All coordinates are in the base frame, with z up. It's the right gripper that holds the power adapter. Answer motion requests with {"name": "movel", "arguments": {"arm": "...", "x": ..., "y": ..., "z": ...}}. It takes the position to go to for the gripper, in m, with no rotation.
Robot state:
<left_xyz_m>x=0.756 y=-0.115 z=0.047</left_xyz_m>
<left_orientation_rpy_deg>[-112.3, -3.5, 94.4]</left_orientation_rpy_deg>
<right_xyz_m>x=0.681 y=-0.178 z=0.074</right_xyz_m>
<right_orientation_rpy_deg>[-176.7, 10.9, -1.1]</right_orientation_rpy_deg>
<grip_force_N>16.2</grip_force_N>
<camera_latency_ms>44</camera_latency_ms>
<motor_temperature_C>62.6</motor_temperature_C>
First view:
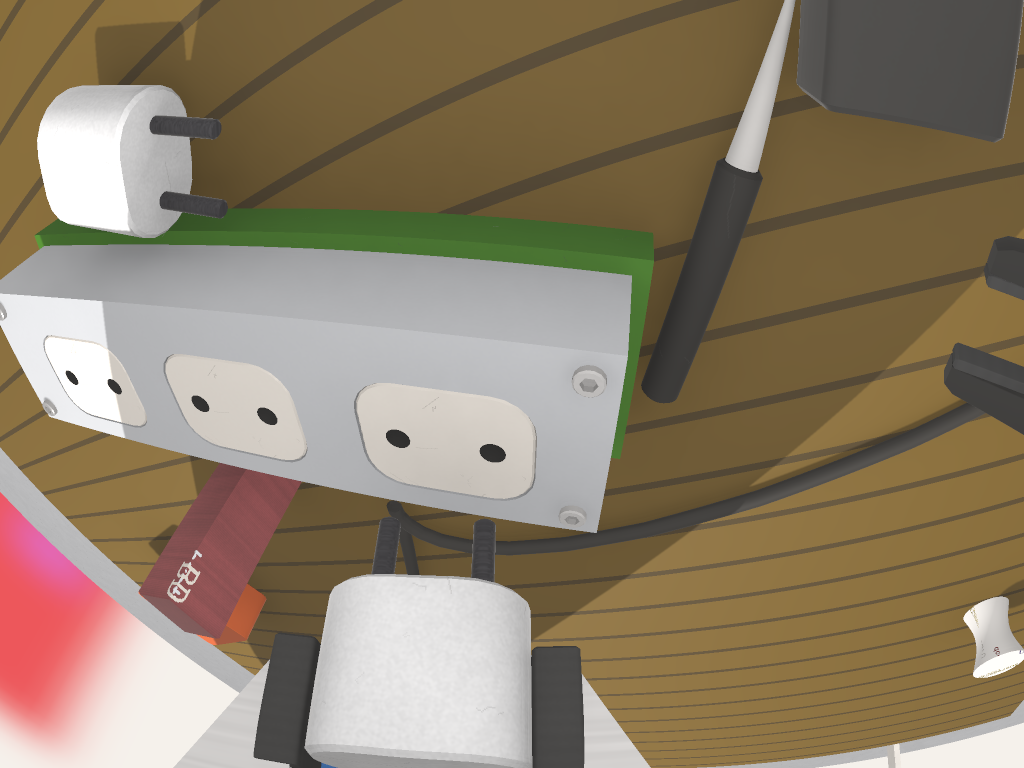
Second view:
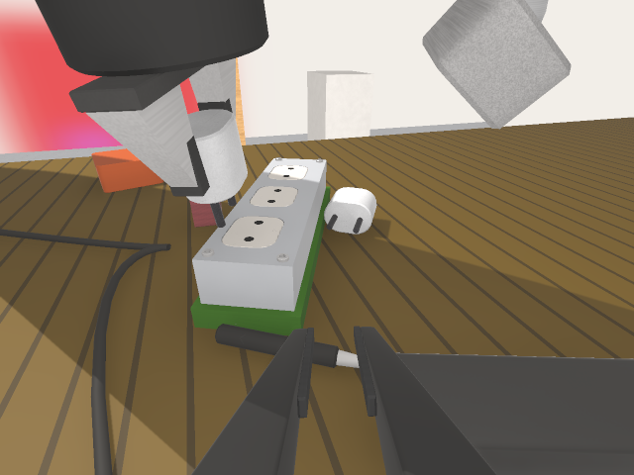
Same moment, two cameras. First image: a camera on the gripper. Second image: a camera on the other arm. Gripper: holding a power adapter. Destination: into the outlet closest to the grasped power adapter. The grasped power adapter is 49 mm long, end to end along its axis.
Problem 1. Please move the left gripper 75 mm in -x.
{"name": "movel", "arguments": {"arm": "left", "x": 0.681, "y": -0.115, "z": 0.047}}
